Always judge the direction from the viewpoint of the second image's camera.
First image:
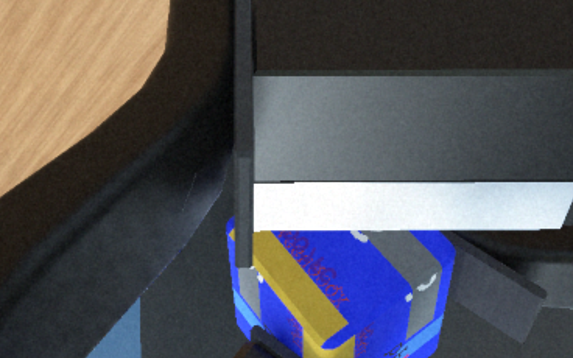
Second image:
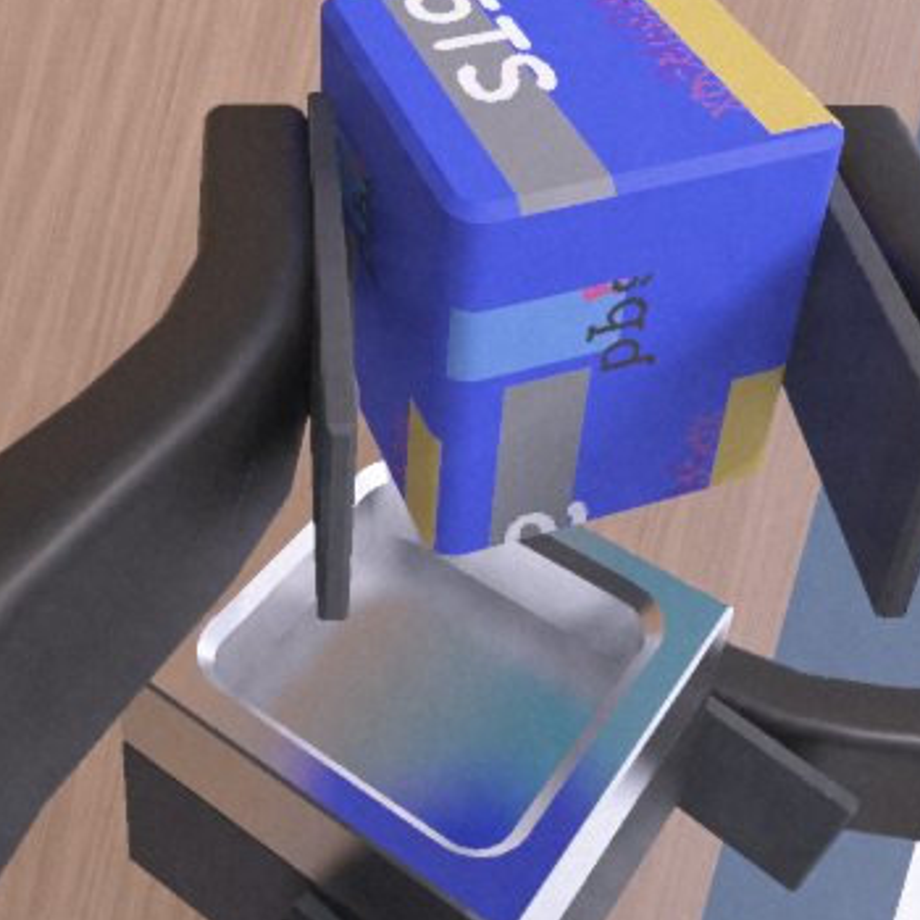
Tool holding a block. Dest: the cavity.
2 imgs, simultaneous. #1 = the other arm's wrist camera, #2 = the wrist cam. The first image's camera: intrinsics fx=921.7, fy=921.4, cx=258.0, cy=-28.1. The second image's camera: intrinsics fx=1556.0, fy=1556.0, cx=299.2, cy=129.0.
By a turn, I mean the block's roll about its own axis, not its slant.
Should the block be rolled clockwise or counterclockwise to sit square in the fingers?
clockwise
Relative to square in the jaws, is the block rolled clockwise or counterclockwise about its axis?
counterclockwise
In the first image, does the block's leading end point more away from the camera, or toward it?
toward
